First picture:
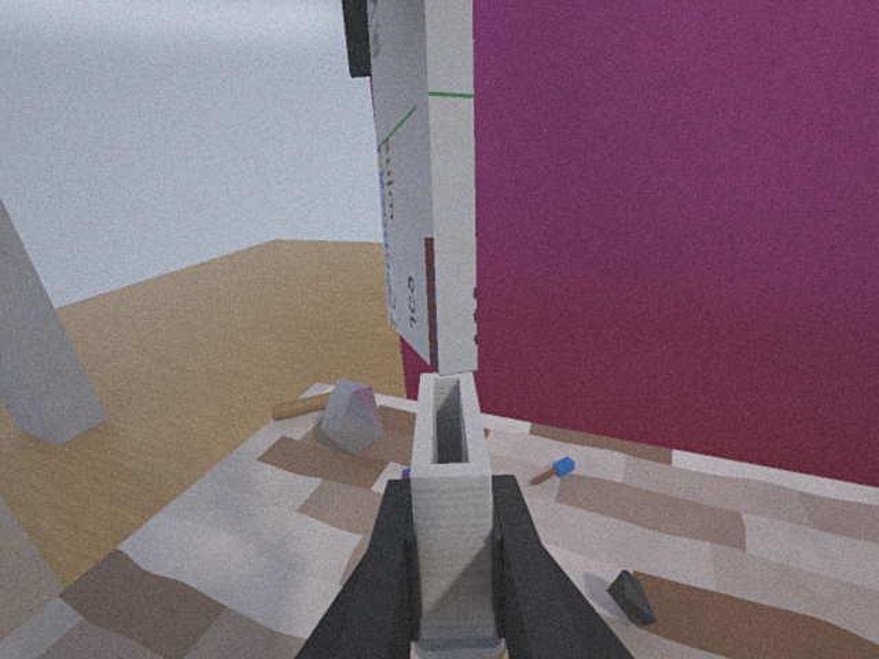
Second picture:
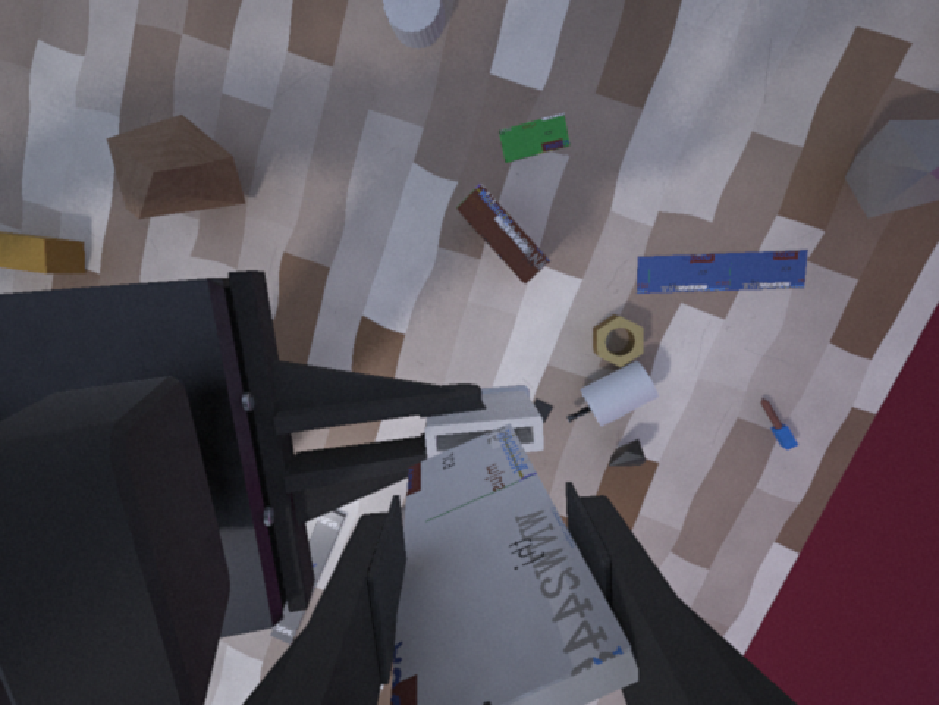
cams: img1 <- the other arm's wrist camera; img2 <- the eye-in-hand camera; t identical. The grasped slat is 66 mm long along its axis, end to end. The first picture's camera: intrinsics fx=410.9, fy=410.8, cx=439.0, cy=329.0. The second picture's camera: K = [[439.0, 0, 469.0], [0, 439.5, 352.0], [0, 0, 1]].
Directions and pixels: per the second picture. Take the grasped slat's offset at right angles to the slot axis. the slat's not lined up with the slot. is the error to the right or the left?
to the left
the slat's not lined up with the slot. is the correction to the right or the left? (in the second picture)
to the right
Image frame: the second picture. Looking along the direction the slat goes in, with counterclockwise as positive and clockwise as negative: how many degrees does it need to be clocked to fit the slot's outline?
-18°
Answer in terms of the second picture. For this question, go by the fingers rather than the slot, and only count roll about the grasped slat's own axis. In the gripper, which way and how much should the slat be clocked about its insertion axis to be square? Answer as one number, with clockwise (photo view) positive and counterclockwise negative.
18°
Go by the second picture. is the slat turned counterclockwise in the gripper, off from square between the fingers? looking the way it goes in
yes
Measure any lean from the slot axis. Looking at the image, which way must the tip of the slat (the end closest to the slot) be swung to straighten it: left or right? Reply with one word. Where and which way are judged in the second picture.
right
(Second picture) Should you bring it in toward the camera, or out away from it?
Out away from it
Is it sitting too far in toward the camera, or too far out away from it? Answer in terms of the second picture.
Too far in toward the camera
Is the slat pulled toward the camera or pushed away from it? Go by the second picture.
pulled
